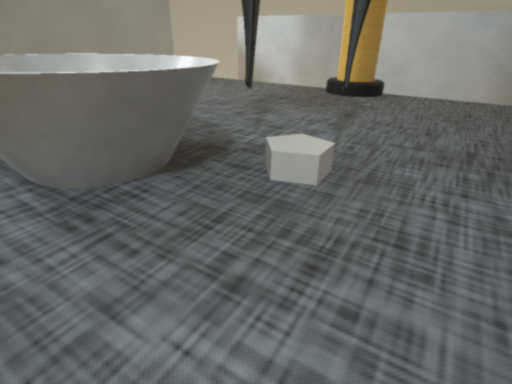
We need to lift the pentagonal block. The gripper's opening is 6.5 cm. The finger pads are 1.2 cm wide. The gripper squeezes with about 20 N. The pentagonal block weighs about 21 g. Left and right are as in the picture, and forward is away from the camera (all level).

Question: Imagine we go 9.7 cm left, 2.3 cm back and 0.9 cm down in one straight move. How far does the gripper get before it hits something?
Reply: About 2.4 cm
